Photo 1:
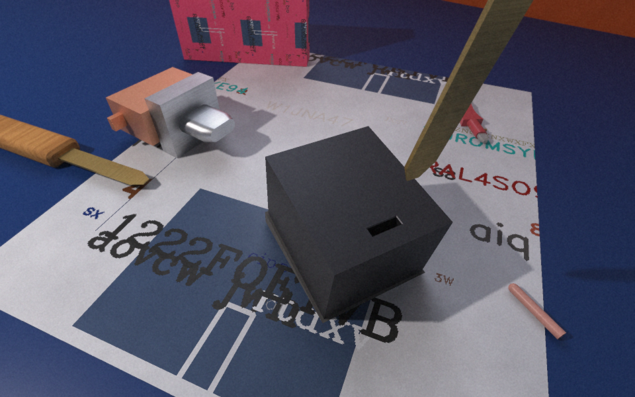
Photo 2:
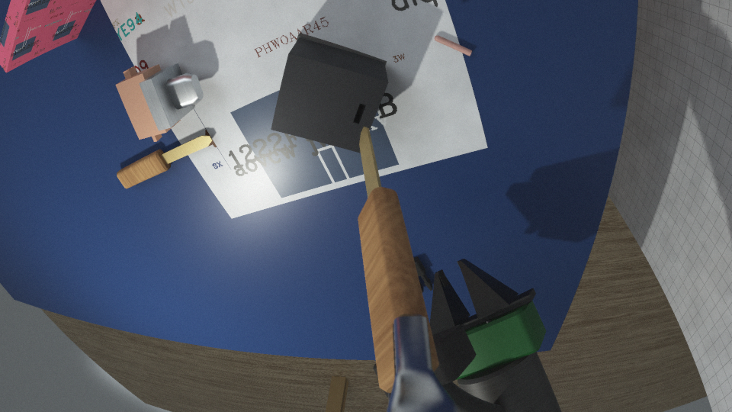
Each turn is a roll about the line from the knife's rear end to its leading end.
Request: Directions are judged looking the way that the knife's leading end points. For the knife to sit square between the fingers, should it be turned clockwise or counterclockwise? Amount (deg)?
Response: 21.4 degrees counterclockwise
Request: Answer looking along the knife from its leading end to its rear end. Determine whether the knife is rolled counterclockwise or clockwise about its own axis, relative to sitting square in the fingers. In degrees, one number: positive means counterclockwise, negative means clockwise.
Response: 21.4
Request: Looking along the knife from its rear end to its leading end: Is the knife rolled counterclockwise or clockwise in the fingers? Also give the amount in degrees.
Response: 21.4 degrees clockwise
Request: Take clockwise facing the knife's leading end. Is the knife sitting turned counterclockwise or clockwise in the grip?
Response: Counterclockwise
